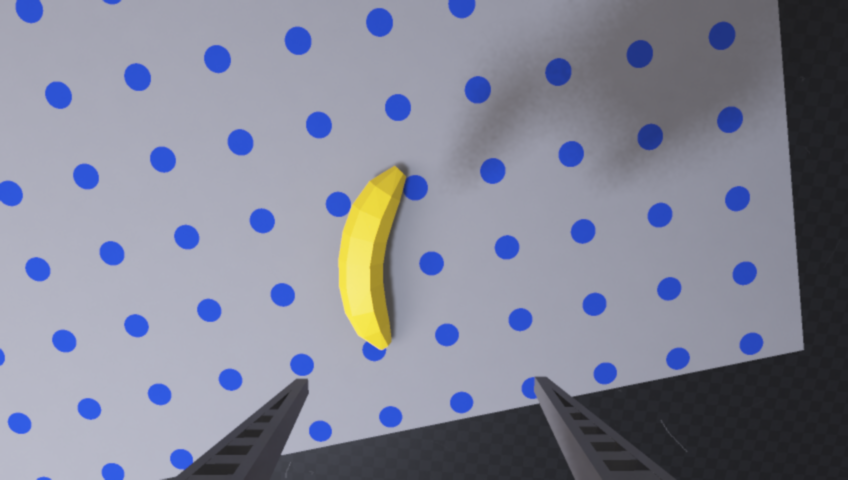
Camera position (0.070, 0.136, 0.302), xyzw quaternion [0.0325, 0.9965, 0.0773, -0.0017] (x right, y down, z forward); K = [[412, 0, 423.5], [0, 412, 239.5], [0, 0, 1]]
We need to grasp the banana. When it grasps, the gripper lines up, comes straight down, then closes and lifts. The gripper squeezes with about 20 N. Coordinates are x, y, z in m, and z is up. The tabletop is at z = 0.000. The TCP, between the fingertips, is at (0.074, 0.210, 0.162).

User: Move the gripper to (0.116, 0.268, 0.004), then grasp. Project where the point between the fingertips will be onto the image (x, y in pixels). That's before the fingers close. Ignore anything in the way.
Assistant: (370, 354)

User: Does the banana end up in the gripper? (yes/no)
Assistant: no

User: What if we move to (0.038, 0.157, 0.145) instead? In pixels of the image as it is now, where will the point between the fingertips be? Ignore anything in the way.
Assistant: (507, 225)

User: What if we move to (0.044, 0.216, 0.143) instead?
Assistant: (495, 368)

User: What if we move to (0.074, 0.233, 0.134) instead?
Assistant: (424, 401)

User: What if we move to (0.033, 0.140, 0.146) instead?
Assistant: (519, 180)
